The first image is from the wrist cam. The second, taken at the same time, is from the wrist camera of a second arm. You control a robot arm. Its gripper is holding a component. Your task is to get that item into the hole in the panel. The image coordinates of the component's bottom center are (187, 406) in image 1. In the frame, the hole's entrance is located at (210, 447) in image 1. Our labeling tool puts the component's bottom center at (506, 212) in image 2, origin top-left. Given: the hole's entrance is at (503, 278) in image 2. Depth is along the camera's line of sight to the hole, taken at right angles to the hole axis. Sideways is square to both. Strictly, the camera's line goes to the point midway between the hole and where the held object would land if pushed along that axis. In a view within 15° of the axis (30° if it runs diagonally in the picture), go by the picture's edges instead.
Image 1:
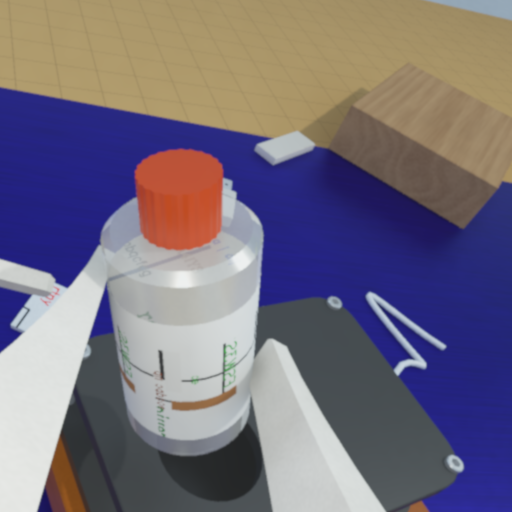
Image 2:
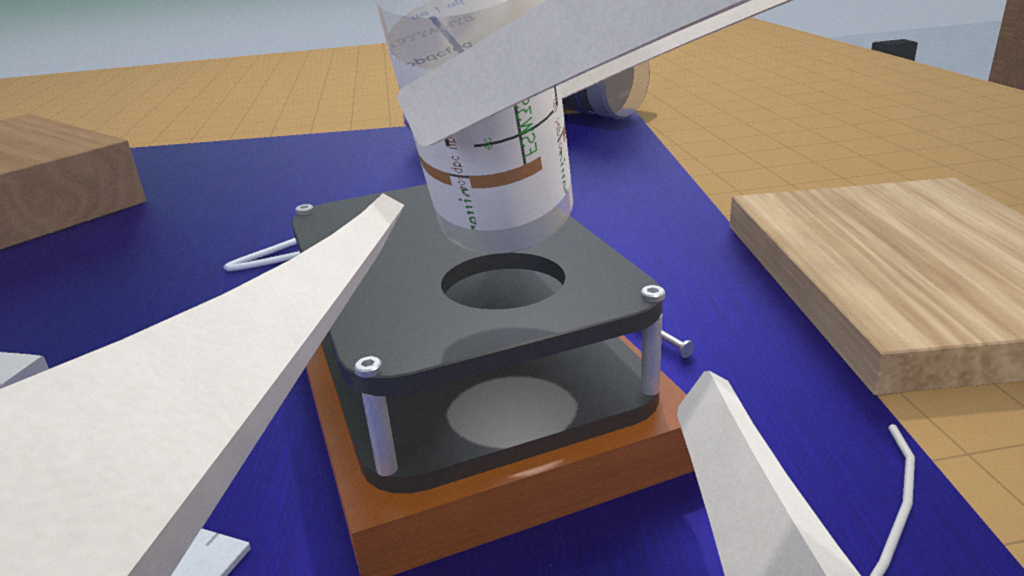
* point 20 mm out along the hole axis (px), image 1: (233, 413)
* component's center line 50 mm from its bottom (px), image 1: (182, 258)
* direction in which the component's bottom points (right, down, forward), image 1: [0.06, 0.73, 0.68]
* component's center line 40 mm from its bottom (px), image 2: (475, 58)
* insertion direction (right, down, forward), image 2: [0.06, 0.89, 0.46]
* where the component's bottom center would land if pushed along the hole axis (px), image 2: (512, 305)
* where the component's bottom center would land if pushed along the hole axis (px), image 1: (162, 450)
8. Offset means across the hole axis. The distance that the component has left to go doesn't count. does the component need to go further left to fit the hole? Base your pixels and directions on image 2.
yes
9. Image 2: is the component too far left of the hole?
no
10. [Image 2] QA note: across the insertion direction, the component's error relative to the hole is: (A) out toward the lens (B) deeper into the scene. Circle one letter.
A
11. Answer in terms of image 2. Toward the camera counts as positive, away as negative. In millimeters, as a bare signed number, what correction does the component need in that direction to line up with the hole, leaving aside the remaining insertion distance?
-15
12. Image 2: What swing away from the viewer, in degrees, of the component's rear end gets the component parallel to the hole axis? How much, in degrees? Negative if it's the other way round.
18
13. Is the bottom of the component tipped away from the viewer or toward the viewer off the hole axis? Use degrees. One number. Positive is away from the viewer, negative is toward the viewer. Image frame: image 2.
18
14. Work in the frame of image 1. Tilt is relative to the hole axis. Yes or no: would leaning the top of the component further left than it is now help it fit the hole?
no
